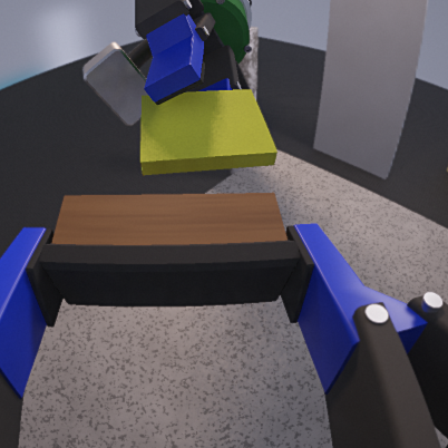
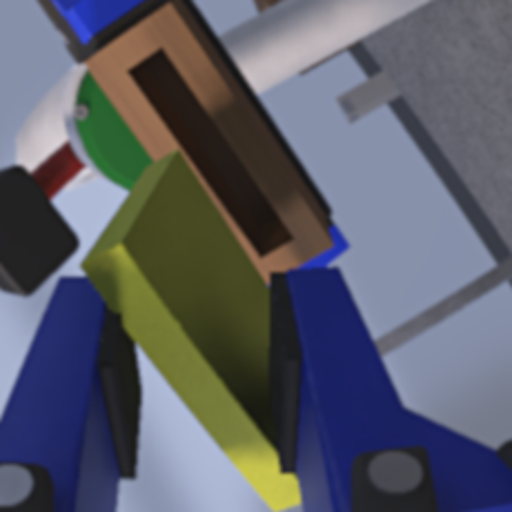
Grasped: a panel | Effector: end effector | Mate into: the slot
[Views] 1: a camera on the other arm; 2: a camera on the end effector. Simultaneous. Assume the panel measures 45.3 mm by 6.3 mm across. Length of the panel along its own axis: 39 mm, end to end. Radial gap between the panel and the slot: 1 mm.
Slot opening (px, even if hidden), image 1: [169, 217]
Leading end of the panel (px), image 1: [210, 163]
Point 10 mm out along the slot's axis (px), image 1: [169, 192]
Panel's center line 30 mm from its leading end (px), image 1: [199, 110]
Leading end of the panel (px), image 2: [233, 263]
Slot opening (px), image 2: [213, 158]
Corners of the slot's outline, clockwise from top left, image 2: [126, 70], [161, 46], [294, 238], [260, 259]
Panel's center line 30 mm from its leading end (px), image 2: [213, 358]
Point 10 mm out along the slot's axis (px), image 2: [211, 175]
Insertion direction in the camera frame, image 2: [-0.01, -0.33, 0.94]
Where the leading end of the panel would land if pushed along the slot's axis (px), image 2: [234, 220]
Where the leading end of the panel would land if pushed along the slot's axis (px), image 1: [215, 208]
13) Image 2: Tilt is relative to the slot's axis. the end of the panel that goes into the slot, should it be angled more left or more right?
left
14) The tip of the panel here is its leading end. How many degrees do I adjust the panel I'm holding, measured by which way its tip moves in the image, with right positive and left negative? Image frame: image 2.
-4°
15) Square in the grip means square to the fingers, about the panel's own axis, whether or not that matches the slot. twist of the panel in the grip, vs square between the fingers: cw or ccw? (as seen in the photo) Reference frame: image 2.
ccw
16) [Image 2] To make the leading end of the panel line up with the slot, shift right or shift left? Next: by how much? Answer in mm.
Left, 5 mm
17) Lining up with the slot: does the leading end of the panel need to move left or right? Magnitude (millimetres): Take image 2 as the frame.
Left, 5 mm
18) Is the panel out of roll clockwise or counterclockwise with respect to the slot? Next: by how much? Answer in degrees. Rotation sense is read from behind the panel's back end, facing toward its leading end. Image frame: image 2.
Clockwise, 2°
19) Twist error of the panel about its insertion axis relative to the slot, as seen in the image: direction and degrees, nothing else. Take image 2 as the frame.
clockwise 2°
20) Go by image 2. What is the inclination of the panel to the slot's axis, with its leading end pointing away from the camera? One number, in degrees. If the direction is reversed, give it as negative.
1
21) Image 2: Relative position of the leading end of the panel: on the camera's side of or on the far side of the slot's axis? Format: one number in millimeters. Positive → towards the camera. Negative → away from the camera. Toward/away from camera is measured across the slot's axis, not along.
-13
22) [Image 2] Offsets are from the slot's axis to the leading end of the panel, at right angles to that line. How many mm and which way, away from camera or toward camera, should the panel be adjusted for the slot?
13 mm toward the camera.
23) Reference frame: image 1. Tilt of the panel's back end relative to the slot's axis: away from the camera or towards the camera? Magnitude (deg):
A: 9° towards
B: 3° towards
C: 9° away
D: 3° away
B
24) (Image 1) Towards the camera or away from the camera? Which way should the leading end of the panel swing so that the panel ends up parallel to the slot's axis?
Towards
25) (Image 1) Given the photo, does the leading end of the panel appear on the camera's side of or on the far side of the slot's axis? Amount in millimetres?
Camera's side, 3 mm
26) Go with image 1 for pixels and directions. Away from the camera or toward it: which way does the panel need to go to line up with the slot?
away
